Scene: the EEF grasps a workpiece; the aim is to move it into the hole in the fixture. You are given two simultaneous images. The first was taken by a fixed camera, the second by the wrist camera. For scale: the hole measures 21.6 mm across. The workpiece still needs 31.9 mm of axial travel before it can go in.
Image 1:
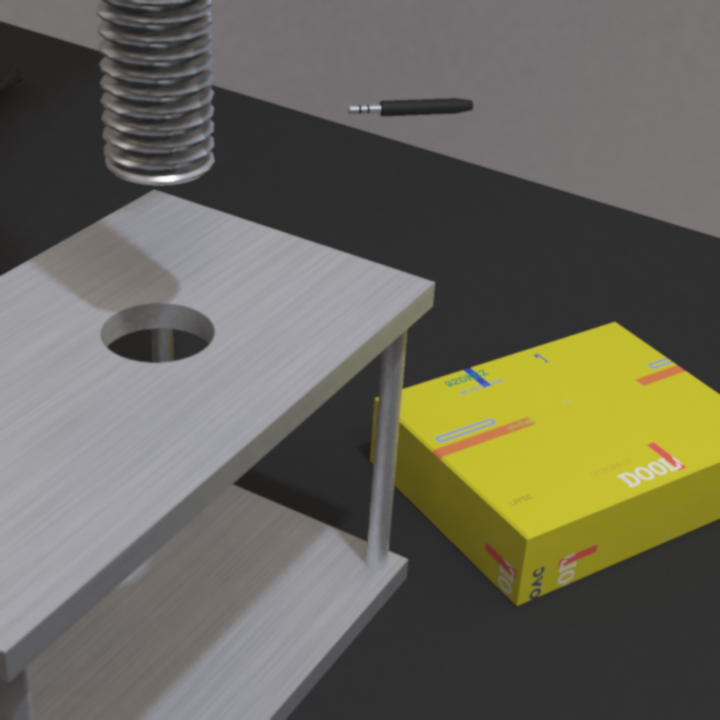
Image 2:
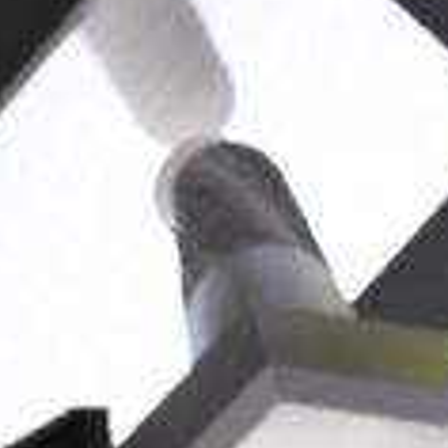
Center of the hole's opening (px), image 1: (157, 331)
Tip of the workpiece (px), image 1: (159, 163)
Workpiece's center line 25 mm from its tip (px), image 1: (155, 29)
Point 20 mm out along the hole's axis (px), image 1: (154, 238)
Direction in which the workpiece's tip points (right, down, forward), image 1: [-0.06, 0.84, 0.54]
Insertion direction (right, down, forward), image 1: [-0.06, 0.84, 0.54]
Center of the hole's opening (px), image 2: (210, 192)
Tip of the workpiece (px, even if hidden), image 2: (230, 198)
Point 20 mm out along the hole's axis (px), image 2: (216, 219)
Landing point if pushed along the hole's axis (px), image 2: (218, 158)
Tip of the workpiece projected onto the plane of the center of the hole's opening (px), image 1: (164, 314)
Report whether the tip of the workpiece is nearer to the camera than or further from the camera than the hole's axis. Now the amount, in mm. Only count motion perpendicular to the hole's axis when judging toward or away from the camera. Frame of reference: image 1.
Further, 6 mm
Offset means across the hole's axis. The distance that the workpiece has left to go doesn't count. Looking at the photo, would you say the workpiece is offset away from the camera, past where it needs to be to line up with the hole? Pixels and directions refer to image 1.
Yes
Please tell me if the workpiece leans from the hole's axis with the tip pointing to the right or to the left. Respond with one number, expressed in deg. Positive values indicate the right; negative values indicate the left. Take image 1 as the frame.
0
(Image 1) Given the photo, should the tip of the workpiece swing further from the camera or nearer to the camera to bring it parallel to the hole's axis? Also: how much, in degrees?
0°
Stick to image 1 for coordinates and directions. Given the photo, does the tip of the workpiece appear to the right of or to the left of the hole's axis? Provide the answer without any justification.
Right
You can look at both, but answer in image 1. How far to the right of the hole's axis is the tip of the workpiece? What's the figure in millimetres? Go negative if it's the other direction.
1
